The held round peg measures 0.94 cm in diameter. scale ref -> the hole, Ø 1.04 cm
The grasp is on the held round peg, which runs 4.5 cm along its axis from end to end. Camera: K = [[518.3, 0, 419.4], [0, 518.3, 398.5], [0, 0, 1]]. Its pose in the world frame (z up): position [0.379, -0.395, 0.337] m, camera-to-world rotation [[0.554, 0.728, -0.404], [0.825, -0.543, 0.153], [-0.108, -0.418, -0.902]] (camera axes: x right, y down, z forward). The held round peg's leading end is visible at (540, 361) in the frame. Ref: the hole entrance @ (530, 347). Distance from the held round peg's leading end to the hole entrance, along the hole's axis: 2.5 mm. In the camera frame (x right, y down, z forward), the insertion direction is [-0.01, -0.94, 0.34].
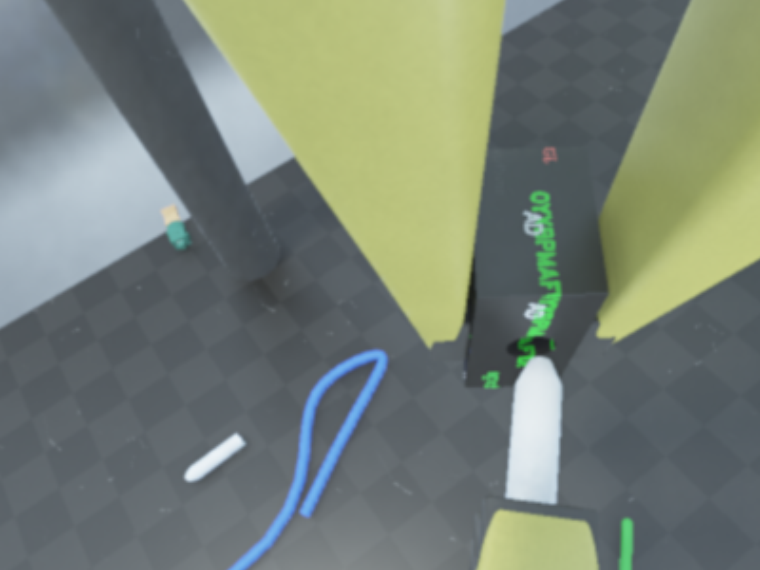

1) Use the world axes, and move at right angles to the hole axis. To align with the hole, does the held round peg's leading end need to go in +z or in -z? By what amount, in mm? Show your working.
Move right ≈ -1.7 mm, along [0.56, 0.82, 0.14]
Move away from the camera ≈ -2.5 mm, along [0.01, 0.16, -0.99]
z: -1.7 × 0.14 + -2.5 × -0.99 = 2.2 mm
Answer: 2.2 mm +z
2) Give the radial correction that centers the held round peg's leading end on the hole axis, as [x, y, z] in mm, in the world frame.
[-1.0, -1.8, 2.2]
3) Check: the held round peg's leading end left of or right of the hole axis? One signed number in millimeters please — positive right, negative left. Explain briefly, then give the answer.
Tip at (540, 361), hole at (530, 347)
Gap along the axis ≈ 2.5 mm
Pushed straight in, it lands at (539, 351)
Its miss has a component of 8.2 px right
Scale that way ≈ 4.78 px/mm
Offset = 8.2 / 4.78 = 1.7 mm
Answer: 1.7
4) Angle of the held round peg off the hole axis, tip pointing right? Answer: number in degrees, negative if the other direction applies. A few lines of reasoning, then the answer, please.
Tip at (540, 361)
20 mm back along its center line: (534, 451)
If it were straight, that would be at (549, 452)
The difference has a component of 14.9 px left
At about 5.08 px/mm, that's 14.9 / 5.08 = 2.9 mm
Its tail end leans asin(2.9 / 20) = 8° that way, so its tip points right
Answer: 8
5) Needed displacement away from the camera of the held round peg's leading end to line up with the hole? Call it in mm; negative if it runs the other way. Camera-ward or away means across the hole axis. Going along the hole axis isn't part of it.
-2.5
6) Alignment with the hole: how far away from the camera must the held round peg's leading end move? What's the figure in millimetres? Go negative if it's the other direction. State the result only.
-2.5
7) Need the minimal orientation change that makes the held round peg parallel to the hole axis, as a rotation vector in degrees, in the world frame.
[1, 0, 9]
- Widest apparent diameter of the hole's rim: 50 px
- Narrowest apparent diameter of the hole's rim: 21 px
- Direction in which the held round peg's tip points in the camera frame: [0.14, -0.93, 0.34]
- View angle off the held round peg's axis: 65°
